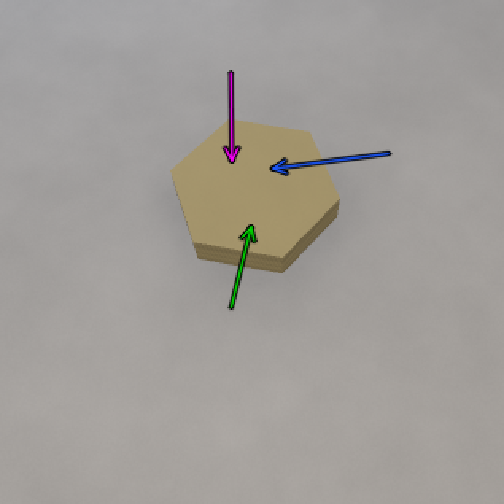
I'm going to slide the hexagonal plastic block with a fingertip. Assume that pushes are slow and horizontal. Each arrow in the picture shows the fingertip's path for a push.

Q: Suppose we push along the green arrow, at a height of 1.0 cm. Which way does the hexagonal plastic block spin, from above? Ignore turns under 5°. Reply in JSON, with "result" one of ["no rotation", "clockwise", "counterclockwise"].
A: {"result": "no rotation"}
